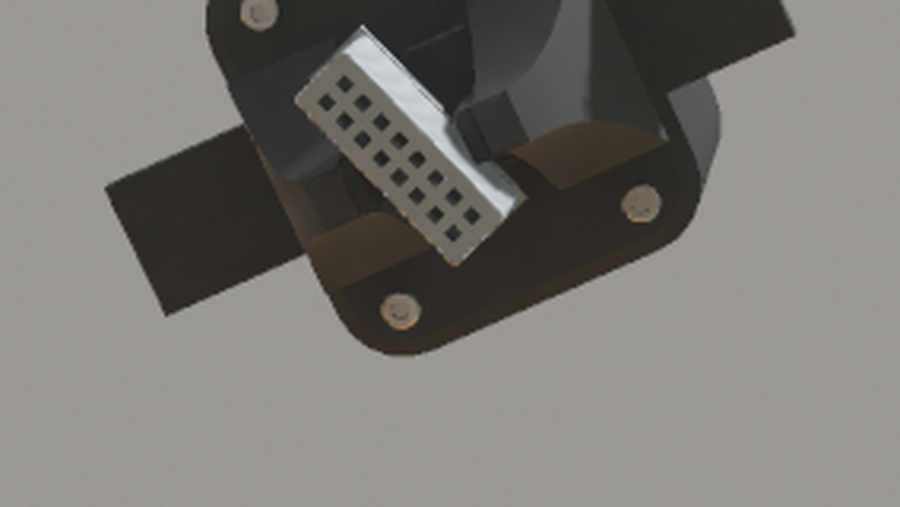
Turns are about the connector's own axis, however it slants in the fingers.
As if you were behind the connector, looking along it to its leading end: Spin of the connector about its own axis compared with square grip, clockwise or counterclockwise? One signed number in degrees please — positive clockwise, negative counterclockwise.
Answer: +19.5
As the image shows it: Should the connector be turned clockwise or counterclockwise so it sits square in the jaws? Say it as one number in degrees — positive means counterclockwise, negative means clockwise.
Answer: -19.5
